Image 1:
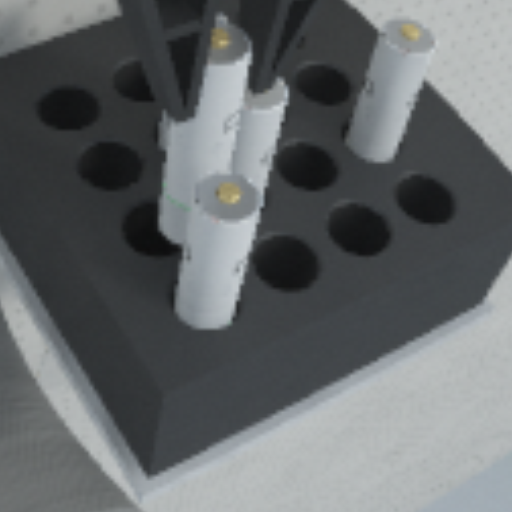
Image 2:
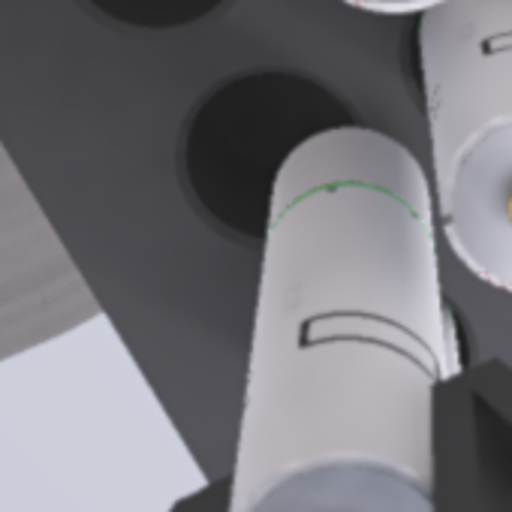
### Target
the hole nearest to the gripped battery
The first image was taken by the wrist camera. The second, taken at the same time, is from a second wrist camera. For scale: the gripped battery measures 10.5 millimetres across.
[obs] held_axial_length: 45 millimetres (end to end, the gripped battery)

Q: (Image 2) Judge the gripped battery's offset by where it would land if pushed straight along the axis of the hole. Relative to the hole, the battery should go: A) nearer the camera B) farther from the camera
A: A
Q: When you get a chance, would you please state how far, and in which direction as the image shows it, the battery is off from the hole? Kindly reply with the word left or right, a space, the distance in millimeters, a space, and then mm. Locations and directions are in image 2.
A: right 5 mm
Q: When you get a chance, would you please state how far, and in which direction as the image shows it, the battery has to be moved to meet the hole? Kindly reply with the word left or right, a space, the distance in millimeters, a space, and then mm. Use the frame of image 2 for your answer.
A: left 5 mm
